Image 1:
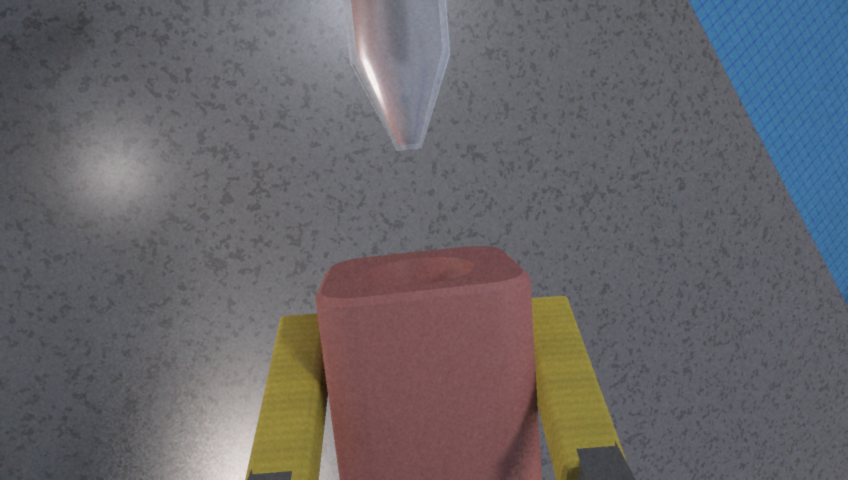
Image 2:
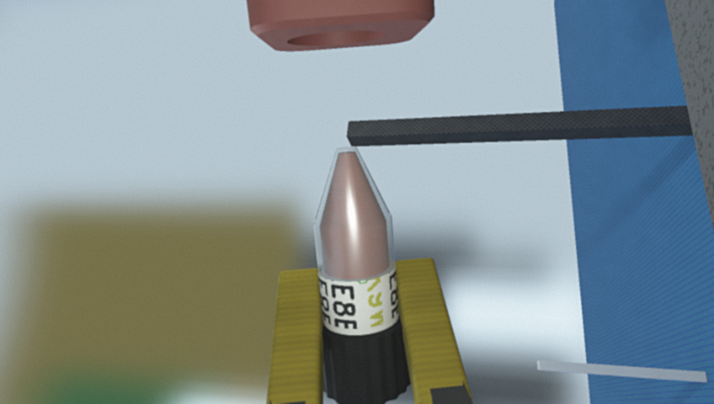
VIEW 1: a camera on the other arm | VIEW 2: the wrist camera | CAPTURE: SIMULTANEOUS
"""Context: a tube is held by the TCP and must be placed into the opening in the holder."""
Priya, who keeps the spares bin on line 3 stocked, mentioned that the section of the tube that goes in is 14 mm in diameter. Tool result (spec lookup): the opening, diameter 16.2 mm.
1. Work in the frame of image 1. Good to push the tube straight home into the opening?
Yes. It's lined up and straight, so push it straight in.
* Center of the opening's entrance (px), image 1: (420, 269)
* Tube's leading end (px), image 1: (409, 149)
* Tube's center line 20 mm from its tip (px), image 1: (395, 2)
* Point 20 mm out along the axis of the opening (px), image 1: (407, 134)
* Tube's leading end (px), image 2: (346, 147)
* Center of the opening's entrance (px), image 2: (336, 38)
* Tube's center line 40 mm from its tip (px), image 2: (364, 358)
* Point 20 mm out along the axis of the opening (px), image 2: (347, 160)
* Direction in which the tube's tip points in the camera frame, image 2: [-0.08, -0.97, -0.21]
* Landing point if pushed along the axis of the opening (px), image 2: (336, 38)
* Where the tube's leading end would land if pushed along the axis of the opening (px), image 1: (420, 269)
